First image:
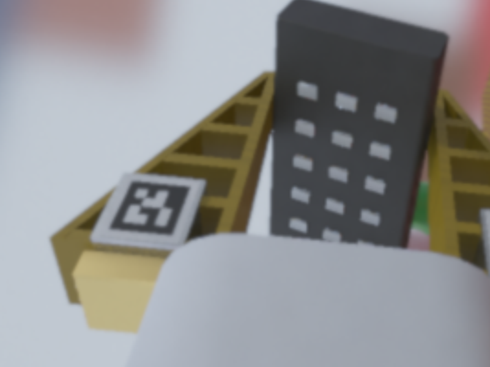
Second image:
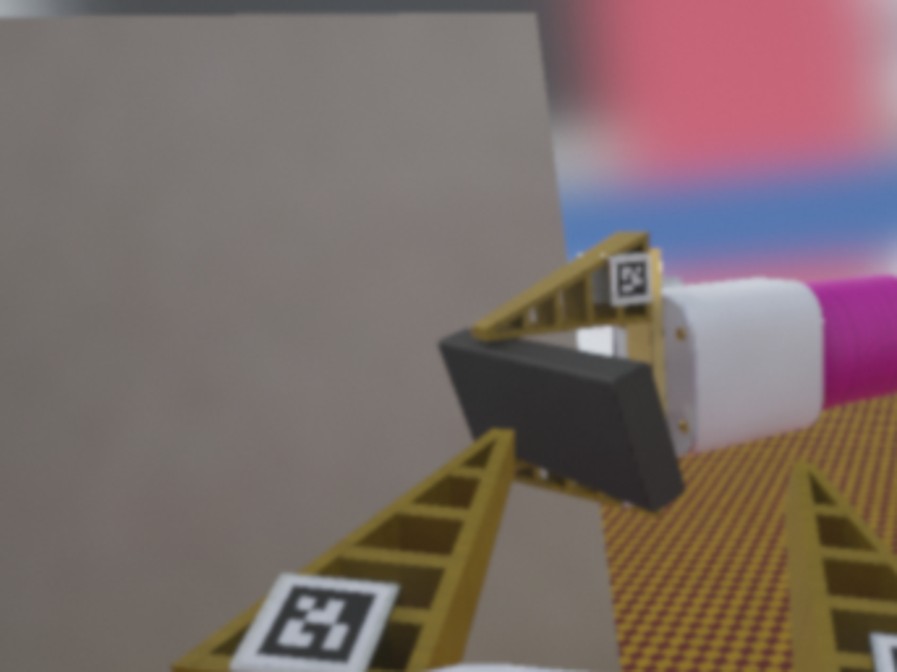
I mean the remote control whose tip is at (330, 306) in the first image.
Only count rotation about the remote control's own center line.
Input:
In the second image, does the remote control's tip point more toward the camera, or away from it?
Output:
toward

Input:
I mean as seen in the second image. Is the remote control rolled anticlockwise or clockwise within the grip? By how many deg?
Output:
16 degrees anticlockwise

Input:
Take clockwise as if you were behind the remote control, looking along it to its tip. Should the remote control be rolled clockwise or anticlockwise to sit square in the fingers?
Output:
anticlockwise

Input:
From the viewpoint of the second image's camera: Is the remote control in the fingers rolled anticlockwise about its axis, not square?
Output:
yes
